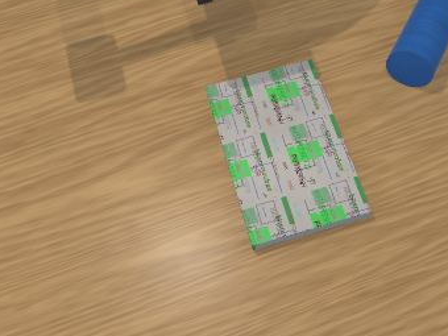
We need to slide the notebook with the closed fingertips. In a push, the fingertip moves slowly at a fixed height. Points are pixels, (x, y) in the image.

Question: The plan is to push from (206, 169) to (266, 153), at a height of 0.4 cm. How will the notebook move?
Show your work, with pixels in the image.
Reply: In the image, it goes mostly right.
The center of mass is at (283, 149).
The push's line passes through the center of mass.
Pushing right, through the center of mass, slides it with almost no turn.
Answer: It slides along with almost no turn.
